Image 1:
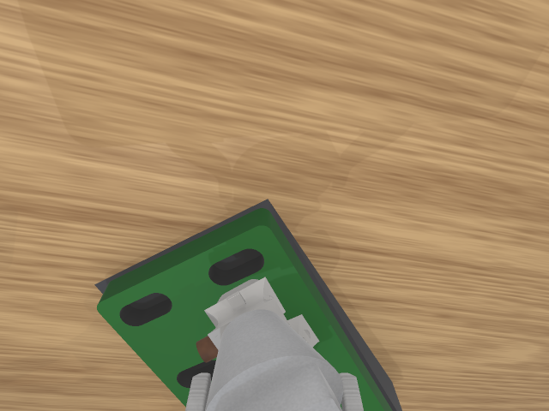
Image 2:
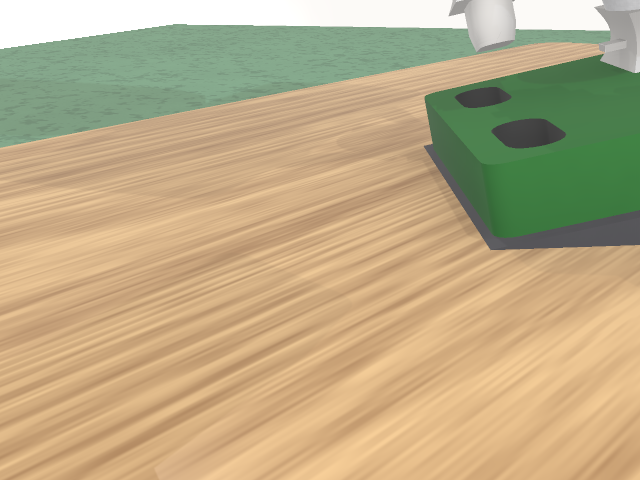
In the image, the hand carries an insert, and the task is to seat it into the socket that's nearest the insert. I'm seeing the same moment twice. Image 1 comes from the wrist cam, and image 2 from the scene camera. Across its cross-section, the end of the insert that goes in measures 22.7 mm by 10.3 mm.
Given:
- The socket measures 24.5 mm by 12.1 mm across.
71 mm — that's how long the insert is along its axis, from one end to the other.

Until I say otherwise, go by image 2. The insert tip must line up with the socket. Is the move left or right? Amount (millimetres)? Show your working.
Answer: Tip at (495, 46), socket at (482, 97)
Gap along the axis ≈ 12.0 mm
Pushed straight in, it lands at (502, 92)
Its miss has a component of 20.5 px right
Scale that way ≈ 3.98 px/mm
Offset = 20.5 / 3.98 = 5.2 mm
Final answer: 5.2 mm left
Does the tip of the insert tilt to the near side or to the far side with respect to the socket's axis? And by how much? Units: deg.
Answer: 13 degrees to the near side
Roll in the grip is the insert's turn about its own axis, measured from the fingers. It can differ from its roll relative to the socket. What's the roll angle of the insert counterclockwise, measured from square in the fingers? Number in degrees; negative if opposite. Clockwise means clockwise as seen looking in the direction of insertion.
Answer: 26
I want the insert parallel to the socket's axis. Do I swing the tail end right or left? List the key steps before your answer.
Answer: Tip at (495, 46)
10 mm back along its center line: (487, 6)
If it were straight, that would be at (489, 6)
The difference has a component of 1.4 px left
At about 4.12 px/mm, that's 1.4 / 4.12 = 0.3 mm
Its tail end leans asin(0.3 / 10) = 2° that way, so its tip points right
Final answer: Right
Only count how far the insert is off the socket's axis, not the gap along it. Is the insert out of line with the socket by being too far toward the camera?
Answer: No
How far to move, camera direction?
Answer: 0.9 mm toward the camera.
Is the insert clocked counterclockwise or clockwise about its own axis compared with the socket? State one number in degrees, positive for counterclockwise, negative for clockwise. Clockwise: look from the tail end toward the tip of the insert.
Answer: -3
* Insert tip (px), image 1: (241, 294)
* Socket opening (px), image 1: (236, 267)
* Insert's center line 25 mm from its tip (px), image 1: (252, 333)
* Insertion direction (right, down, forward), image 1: [-0.02, -0.45, 0.89]
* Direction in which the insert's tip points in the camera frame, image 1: [-0.22, -0.34, 0.91]
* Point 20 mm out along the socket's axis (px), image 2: (469, 19)
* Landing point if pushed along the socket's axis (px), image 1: (242, 276)
